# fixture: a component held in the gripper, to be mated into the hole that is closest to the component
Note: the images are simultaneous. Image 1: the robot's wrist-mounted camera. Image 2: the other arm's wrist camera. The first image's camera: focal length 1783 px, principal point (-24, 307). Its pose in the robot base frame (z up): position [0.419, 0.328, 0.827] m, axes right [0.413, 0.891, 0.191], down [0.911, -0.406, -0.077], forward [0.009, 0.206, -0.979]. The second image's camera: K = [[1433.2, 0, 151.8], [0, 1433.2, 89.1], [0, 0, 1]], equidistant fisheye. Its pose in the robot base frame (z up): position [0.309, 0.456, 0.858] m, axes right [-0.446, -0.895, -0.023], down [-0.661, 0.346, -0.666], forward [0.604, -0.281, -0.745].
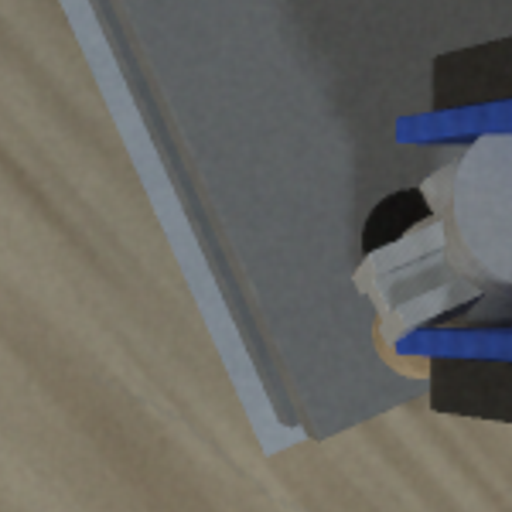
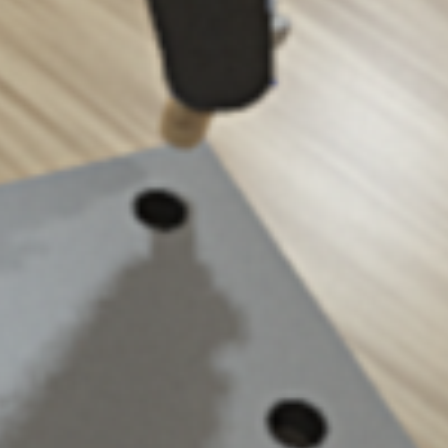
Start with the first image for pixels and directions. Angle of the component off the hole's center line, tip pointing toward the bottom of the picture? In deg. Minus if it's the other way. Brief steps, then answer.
Tip at (416, 335)
20 mm back along its center line: (481, 269)
If it were straight, that would be at (483, 342)
The difference has a component of 73.2 px toward the top of the picture
At about 13.69 px/mm, that's 73.2 / 13.69 = 5.3 mm
Its rear end leans asin(5.3 / 20) = 15° that way, so its tip points toward the bottom of the picture
=> 15

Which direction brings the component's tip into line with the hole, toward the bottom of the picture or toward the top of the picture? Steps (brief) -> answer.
Tip at (416, 335), hole at (413, 240)
Gap along the axis ≈ 9.9 mm
Pushed straight in, it lands at (390, 332)
Its miss has a component of 91.7 px toward the bottom of the picture
Scale that way ≈ 11.17 px/mm
Offset = 91.7 / 11.17 = 8.2 mm
=> Up

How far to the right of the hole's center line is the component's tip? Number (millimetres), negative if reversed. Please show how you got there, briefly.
Tip at (416, 335), hole at (413, 240)
Gap along the axis ≈ 9.9 mm
Pushed straight in, it lands at (390, 332)
Its miss has a component of 23.2 px left
Scale that way ≈ 11.18 px/mm
Offset = 23.2 / 11.18 = 2.1 mm
=> -2.1
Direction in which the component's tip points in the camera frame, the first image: [0.00, 0.26, 0.97]
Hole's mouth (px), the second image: (160, 209)
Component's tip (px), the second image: (181, 129)
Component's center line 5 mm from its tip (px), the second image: (188, 113)
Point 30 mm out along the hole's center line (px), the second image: (197, 68)
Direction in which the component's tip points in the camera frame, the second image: [-0.17, 0.52, 0.84]
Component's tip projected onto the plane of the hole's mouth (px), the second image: (170, 173)

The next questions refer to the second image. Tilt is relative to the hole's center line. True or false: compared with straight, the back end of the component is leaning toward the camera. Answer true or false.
true

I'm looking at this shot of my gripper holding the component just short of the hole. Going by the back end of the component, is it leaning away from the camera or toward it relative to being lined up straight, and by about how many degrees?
Toward the camera, 15°
